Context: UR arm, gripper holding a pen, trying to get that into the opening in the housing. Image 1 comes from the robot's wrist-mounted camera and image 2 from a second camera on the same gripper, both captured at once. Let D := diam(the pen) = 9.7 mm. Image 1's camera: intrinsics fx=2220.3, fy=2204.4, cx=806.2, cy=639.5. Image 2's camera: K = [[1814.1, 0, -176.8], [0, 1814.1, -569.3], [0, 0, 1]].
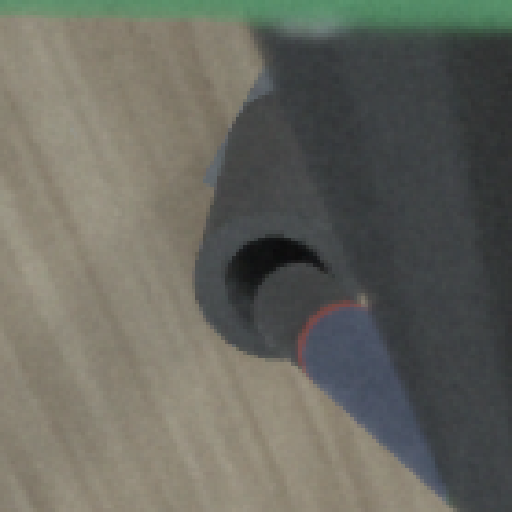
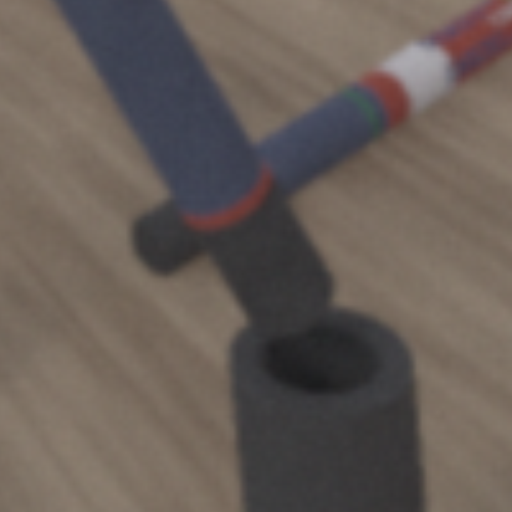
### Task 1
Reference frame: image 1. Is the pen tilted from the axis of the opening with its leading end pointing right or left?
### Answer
Left
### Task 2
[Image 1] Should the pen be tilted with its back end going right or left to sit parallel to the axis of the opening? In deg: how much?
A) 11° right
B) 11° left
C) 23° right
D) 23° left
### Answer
D
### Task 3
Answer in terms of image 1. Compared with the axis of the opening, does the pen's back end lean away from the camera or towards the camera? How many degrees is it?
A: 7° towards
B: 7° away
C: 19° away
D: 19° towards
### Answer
A
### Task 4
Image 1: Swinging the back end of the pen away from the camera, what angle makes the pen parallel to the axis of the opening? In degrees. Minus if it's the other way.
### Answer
+7
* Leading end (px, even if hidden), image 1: [292, 303]
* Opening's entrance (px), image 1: [277, 287]
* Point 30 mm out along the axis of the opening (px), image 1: [258, 397]
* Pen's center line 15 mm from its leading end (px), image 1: [345, 348]
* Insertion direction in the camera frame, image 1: [-0.14, -0.50, 0.85]
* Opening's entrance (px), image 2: [319, 354]
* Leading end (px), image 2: [296, 307]
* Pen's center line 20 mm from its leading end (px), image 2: [197, 144]
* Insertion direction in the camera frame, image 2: [0.12, 0.99, 0.10]
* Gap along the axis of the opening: 5.2 mm
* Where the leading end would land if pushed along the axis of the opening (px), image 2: [300, 356]
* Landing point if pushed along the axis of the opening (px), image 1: [295, 286]
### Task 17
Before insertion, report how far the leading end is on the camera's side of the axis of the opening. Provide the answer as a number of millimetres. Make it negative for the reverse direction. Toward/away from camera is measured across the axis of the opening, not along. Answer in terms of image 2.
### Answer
+0.5
